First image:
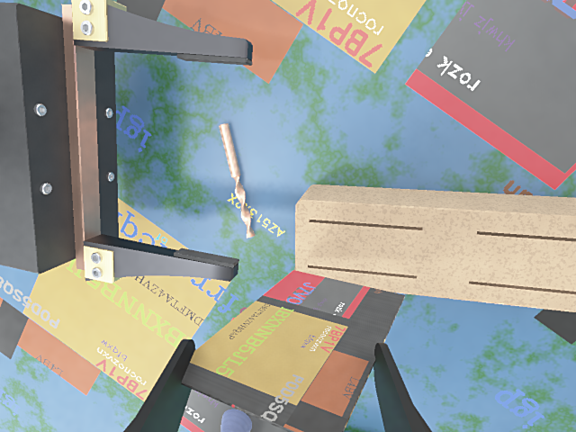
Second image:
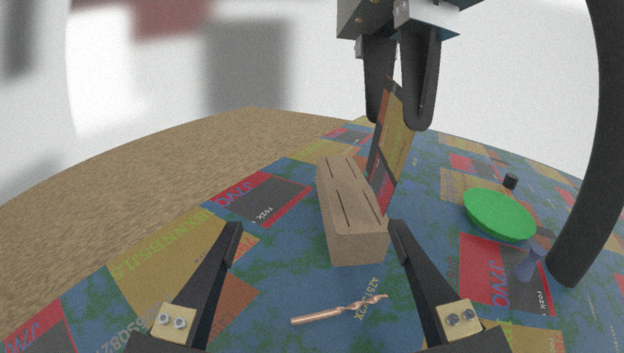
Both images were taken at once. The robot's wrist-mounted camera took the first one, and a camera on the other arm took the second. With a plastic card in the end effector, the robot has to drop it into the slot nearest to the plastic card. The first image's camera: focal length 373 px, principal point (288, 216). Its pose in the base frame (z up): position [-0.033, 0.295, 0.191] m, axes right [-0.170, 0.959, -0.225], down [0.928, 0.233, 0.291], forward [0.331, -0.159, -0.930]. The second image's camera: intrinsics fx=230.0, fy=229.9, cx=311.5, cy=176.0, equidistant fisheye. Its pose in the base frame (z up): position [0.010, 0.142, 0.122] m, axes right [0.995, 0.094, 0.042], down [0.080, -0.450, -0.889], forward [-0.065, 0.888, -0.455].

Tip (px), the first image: (345, 282)
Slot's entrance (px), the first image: (360, 271)
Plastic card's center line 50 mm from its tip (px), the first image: (298, 338)
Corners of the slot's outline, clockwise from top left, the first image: (309, 265), (415, 275), (415, 278), (309, 268)
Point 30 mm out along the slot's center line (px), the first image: (357, 301)
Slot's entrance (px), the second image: (370, 205)
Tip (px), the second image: (373, 190)
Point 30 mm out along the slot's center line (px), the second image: (376, 174)
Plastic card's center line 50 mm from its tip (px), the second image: (389, 137)
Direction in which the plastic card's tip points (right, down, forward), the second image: [-0.04, 0.75, 0.67]
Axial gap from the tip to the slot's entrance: 19 mm
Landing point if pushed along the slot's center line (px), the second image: (369, 209)
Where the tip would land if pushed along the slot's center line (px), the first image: (348, 265)

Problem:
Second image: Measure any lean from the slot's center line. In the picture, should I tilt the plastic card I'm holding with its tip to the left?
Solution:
No

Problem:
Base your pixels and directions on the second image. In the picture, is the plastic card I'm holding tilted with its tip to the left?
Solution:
Yes

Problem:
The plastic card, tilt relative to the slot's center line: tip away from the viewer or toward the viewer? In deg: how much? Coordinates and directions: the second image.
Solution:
Away, 14°

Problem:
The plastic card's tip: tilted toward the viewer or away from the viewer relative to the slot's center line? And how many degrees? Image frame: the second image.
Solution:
Away, 14°

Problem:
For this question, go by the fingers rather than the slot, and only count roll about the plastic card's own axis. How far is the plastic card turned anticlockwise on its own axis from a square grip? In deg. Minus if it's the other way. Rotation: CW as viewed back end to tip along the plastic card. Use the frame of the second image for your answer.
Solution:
0

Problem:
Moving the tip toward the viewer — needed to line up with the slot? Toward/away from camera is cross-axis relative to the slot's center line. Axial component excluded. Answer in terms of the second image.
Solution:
No

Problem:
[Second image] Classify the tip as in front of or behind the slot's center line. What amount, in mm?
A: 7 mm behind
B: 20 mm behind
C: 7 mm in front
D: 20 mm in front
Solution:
C

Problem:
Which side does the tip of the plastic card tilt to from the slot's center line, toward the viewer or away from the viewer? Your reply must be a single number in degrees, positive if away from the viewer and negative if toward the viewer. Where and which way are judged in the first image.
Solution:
0
